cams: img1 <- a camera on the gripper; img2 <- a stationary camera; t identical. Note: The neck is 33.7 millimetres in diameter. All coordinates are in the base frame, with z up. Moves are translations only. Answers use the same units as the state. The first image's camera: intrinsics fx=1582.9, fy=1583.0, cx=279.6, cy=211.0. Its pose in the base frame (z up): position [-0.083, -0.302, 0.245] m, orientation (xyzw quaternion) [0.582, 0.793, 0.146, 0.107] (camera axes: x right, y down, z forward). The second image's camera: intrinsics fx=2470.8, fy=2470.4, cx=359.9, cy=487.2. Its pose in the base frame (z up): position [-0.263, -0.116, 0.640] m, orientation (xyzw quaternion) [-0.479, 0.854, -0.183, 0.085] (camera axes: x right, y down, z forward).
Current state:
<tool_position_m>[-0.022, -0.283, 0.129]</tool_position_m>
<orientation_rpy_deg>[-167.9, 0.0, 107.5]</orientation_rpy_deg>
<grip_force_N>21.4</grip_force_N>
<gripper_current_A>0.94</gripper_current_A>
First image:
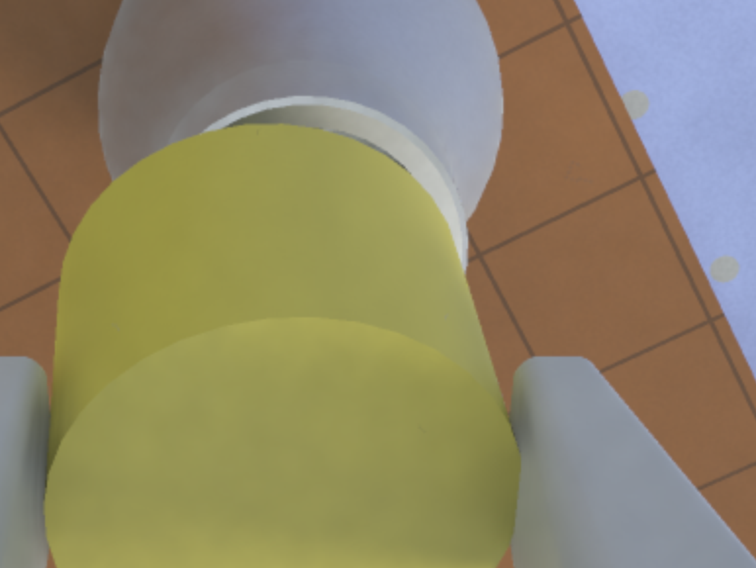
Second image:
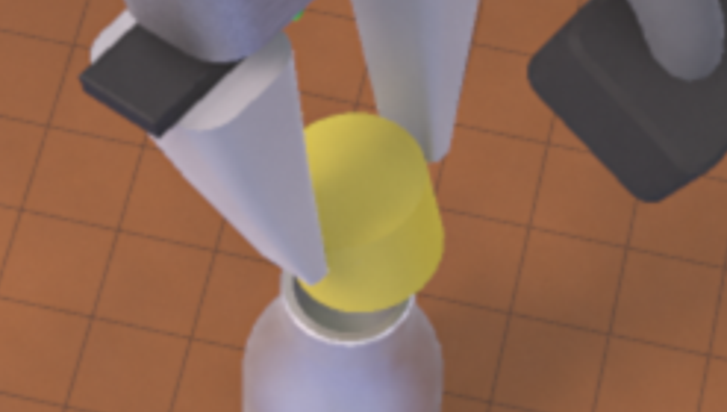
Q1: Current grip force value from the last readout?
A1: 21.4 N
